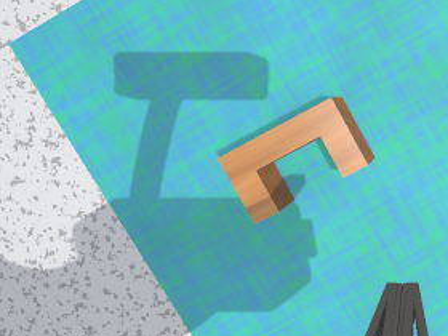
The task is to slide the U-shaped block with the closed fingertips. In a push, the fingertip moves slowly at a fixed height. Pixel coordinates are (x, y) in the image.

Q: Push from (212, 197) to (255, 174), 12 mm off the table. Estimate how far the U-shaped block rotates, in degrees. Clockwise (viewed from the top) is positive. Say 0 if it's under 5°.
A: 0

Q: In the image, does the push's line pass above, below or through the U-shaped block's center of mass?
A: Through it

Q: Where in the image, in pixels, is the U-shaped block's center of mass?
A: (296, 151)

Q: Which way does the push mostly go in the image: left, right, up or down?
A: right
